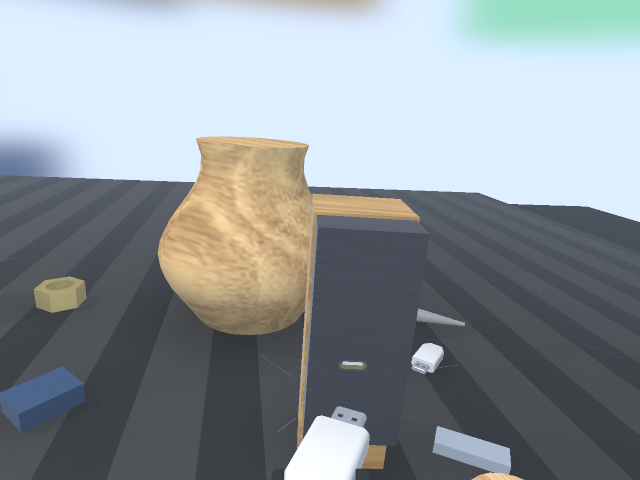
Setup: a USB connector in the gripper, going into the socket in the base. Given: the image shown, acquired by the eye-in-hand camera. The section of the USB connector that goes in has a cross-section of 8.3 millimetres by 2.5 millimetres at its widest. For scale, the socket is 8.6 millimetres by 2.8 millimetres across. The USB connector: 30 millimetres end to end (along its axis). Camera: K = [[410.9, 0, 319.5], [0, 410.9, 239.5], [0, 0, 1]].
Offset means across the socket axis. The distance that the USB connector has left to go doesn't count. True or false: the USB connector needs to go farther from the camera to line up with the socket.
True
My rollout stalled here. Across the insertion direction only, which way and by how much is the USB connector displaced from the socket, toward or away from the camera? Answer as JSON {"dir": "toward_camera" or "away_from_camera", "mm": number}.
{"dir": "toward_camera", "mm": 7}
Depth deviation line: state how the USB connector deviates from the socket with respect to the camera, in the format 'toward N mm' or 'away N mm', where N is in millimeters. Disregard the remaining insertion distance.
toward 7 mm
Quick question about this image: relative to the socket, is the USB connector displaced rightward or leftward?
It's displaced leftward.
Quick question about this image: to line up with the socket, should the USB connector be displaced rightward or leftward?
It should be displaced rightward.
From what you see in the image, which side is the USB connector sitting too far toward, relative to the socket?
The left
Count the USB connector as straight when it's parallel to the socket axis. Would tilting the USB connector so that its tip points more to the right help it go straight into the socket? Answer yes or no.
no
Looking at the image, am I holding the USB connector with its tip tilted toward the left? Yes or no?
No
